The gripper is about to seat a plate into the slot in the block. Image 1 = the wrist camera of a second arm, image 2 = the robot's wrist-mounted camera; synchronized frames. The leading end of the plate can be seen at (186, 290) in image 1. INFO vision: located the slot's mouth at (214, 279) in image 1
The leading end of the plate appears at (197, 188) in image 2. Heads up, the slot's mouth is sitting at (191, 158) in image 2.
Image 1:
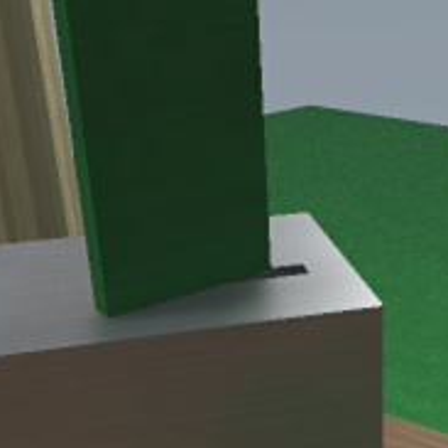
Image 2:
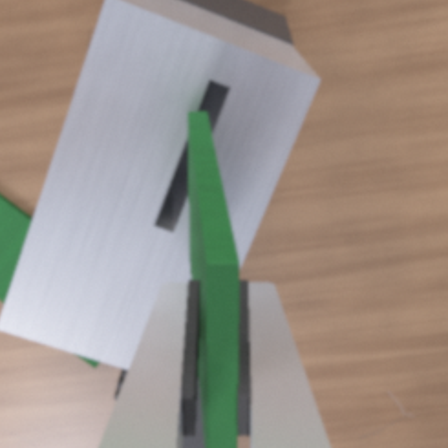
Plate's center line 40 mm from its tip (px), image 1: (165, 59)
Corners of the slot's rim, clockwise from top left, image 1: (115, 285), (302, 263), (309, 273), (120, 296)
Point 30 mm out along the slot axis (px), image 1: (200, 114)
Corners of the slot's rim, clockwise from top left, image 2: (209, 79), (230, 87), (173, 233), (153, 225)
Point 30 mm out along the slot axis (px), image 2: (195, 198)
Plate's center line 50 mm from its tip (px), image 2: (208, 268)
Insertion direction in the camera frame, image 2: [-0.07, -0.40, 0.91]
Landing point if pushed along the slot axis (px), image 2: (197, 188)
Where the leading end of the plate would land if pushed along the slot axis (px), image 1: (187, 291)

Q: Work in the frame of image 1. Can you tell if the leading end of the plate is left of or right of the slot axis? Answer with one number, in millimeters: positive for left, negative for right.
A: 5.2

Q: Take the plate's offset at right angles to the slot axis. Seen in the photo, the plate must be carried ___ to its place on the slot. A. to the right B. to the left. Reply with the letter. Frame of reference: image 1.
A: A

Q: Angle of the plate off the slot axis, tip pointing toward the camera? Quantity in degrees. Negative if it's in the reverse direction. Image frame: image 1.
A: 0.2

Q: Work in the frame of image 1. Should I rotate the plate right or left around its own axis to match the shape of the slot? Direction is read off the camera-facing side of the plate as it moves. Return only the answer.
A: Left

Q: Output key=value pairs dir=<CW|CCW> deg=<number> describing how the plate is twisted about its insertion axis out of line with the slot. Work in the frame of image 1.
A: dir=CCW deg=21.4

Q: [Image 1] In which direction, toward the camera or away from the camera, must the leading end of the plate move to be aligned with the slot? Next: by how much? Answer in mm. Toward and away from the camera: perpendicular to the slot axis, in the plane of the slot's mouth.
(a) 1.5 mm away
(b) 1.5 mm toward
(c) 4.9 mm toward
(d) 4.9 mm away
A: d

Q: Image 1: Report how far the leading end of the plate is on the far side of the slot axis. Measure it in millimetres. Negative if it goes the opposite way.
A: -4.9

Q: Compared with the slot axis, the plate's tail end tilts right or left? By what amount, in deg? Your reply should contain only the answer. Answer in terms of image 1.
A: Right, 0.3°
